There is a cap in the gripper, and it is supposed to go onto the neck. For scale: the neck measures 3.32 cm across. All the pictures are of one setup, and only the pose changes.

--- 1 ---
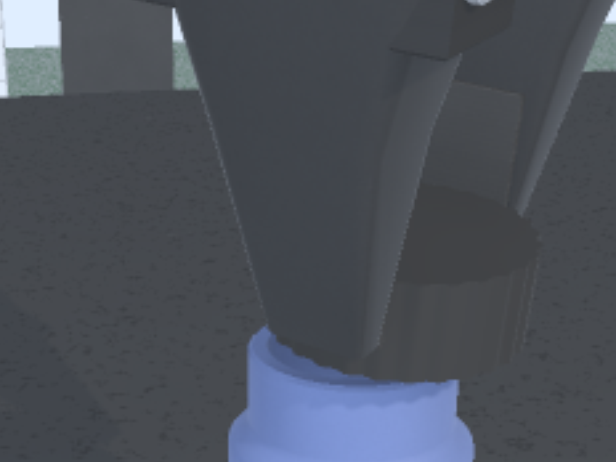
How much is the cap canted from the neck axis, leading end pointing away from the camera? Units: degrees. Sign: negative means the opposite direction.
4.2

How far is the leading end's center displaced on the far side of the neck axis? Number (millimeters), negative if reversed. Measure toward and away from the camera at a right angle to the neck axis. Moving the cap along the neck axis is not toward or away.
-4.2

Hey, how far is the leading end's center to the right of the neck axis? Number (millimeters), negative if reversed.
5.9

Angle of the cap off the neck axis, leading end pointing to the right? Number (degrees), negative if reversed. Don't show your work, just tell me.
-3.6
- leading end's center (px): (392, 320)

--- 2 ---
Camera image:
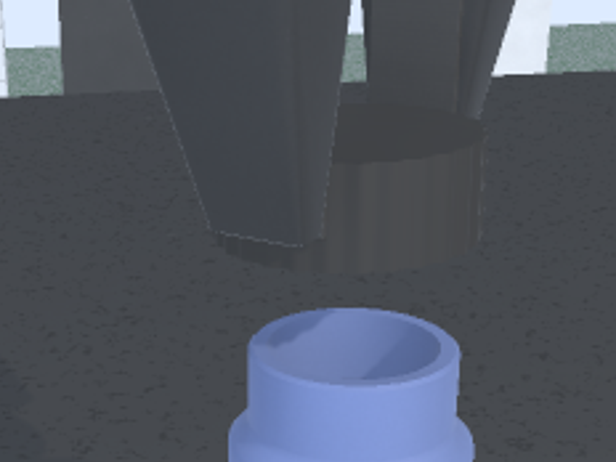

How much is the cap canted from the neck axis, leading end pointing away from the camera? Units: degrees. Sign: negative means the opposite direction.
-1.8

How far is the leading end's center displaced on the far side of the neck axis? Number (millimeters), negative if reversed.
-4.6

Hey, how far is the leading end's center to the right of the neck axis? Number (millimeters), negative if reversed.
-1.8

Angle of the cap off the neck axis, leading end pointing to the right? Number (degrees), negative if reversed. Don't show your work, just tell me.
1.2
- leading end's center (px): (345, 232)
